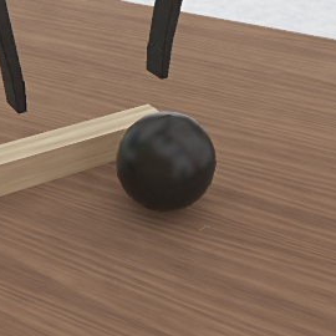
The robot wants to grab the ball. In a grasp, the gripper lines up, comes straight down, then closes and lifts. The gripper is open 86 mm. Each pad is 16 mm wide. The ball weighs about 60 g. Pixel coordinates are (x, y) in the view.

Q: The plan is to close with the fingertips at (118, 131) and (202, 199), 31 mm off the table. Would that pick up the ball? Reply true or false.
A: true
